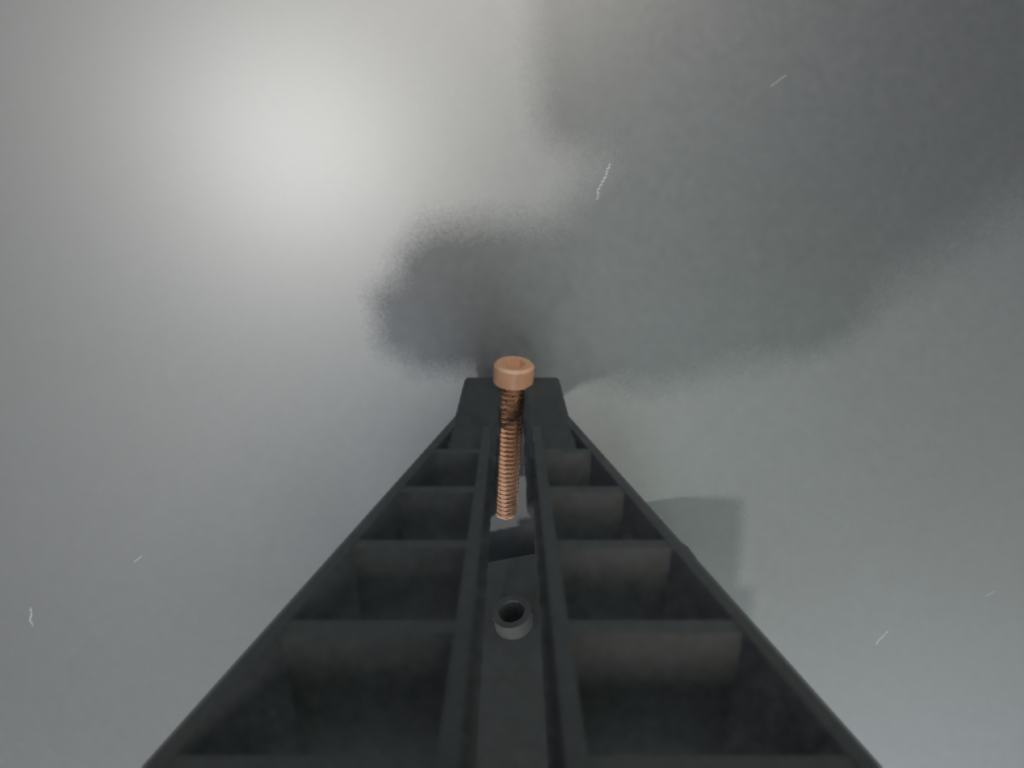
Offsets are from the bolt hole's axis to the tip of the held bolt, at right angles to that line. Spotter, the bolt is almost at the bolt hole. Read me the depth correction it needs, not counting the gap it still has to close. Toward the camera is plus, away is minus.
+18.5 mm
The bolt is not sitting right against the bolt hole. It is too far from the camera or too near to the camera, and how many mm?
Too far from the camera, by 18.5 mm.
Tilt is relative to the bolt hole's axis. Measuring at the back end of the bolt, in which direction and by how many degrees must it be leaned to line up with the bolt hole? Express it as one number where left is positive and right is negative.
+12.0°
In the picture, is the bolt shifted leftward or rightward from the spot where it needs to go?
It's shifted rightward.
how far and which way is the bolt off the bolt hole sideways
3.9 mm right
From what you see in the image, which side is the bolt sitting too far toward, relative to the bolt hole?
The right
